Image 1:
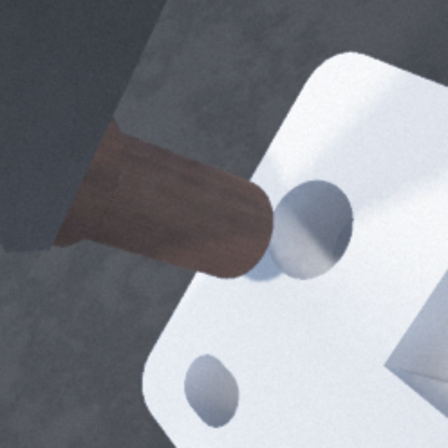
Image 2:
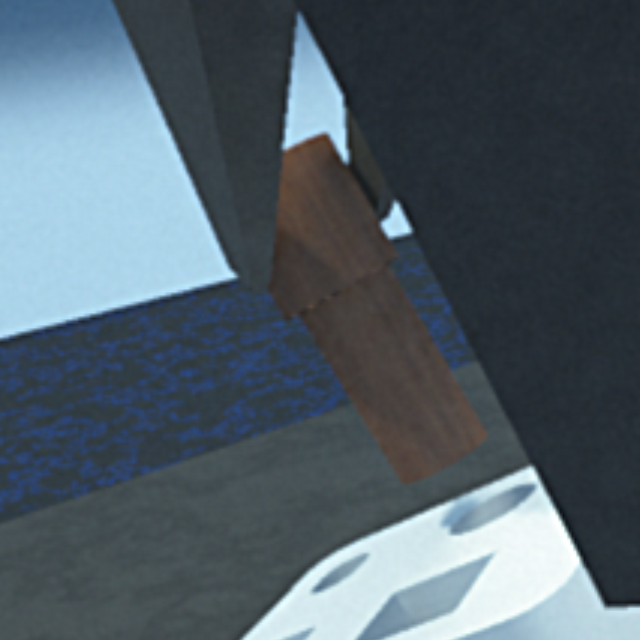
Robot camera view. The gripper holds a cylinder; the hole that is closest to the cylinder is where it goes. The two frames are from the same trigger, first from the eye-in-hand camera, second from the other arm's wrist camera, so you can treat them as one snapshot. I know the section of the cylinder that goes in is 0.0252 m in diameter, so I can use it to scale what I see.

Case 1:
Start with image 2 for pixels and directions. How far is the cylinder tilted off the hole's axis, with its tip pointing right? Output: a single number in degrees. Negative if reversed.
1
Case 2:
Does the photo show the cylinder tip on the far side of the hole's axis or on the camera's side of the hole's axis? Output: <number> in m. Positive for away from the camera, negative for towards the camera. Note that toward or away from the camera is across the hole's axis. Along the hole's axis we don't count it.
0.009
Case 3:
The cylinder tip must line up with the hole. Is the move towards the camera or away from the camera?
Towards
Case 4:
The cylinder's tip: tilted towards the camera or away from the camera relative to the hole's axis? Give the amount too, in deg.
0 deg
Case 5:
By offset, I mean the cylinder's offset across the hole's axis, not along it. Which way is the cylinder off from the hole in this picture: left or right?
left
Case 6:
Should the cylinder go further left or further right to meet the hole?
right
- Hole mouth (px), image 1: (308, 229)
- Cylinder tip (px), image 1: (232, 229)
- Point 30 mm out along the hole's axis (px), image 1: (221, 196)
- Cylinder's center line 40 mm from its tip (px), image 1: (106, 186)
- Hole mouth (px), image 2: (492, 508)
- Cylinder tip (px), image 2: (444, 458)
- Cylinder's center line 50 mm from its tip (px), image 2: (339, 282)
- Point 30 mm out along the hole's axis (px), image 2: (432, 405)
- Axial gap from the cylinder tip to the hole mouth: 0.016 m
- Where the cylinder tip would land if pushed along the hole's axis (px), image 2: (474, 509)
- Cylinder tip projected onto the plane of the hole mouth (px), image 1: (275, 244)
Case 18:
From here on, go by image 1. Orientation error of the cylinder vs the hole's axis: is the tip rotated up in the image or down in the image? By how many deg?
Up, 1 deg
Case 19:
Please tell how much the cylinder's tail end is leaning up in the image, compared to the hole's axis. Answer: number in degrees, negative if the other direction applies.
-1
